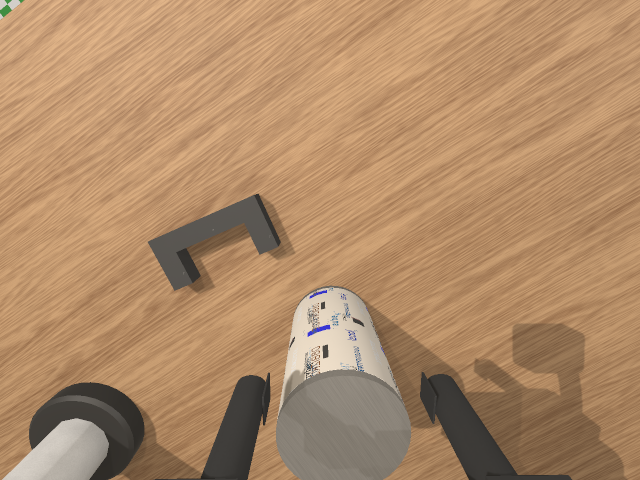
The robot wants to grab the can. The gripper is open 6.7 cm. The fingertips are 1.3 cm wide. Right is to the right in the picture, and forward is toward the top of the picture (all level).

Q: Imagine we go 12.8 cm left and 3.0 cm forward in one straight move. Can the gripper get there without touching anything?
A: Yes
